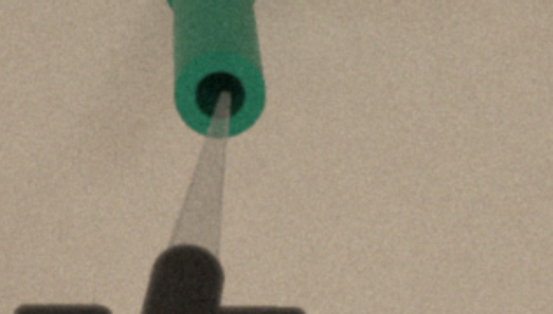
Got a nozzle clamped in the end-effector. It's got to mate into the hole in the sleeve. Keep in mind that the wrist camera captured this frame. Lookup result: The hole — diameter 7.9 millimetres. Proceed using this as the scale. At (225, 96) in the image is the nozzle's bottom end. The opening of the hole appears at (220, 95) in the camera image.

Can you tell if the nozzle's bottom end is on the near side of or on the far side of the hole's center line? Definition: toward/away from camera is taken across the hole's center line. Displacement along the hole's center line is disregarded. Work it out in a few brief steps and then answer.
Leading end at (225, 96), hole at (220, 95)
Gap along the axis ≈ 8.1 mm
Pushed straight in, it lands at (223, 74)
Its miss has a component of 20.5 px to the near side
Scale that way ≈ 6.25 px/mm
Offset = 20.5 / 6.25 = 3.3 mm
Answer: Near side
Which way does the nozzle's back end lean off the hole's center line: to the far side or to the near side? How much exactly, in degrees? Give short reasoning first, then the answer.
If it were straight, the nozzle would be seen about 23° from end-on
It's seen about 23° from end-on
Its back end leans 23 - 23 = 0°
Answer: 0°
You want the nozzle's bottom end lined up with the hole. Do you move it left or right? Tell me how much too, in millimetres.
0.8 mm left
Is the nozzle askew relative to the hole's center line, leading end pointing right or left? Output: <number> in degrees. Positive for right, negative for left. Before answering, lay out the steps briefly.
Leading end at (225, 96)
50 mm back along its center line: (190, 263)
If it were straight, that would be at (240, 266)
The difference has a component of 49.6 px left
At about 8.54 px/mm, that's 49.6 / 8.54 = 5.8 mm
Its back end leans asin(5.8 / 50) = 7° that way, so its leading end points right
Answer: 7
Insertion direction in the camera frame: [-0.06, -0.59, 0.80]
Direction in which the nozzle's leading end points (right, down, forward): [0.06, -0.58, 0.81]
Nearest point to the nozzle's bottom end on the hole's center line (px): (221, 117)
